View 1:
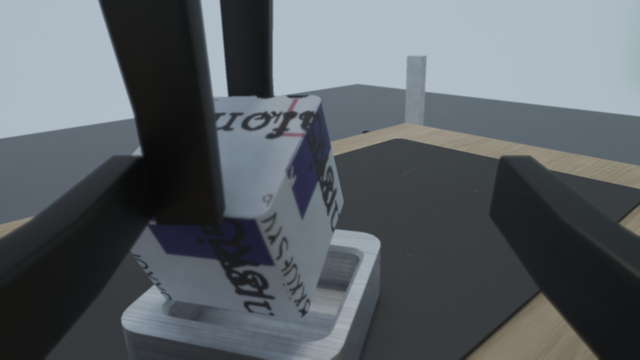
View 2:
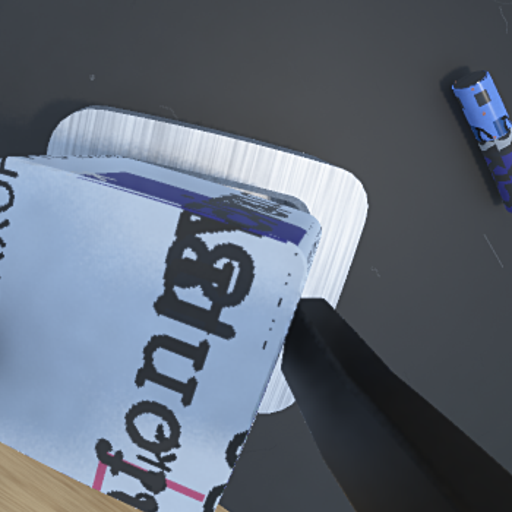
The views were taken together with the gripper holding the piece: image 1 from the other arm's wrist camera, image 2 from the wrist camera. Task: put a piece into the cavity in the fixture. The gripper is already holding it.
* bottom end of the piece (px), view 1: (258, 244)
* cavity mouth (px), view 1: (271, 277)
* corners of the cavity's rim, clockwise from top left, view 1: (160, 310), (238, 235), (362, 250), (322, 340)
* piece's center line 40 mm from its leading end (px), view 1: (223, 167)
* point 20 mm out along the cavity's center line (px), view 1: (268, 232)
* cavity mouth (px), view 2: (179, 285)
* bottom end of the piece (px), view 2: (182, 291)
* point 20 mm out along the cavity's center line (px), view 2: (186, 314)
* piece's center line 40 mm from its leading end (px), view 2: (120, 337)
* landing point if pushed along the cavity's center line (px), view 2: (177, 271)
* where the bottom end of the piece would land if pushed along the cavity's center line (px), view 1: (261, 278)

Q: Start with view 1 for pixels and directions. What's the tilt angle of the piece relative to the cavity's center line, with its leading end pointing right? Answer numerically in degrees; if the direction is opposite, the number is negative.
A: 13

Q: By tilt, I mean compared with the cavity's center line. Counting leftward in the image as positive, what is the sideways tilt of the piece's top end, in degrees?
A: 13°

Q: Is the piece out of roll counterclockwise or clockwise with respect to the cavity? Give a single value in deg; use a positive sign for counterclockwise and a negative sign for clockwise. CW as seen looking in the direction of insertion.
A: -1

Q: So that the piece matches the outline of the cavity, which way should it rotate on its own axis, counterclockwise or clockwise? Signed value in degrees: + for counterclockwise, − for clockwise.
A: 1

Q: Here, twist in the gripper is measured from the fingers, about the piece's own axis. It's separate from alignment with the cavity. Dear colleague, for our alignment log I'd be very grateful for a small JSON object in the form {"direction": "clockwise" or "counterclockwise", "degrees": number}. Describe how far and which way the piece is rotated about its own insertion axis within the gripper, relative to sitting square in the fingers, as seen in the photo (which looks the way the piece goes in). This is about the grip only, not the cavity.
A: {"direction": "clockwise", "degrees": 14}

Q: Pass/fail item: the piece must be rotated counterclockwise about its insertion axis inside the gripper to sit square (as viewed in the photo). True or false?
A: True

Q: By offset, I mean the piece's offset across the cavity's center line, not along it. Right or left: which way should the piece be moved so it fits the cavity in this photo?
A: right

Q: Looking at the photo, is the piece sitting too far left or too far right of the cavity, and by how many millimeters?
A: Too far left, 4.3 mm

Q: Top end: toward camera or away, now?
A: toward
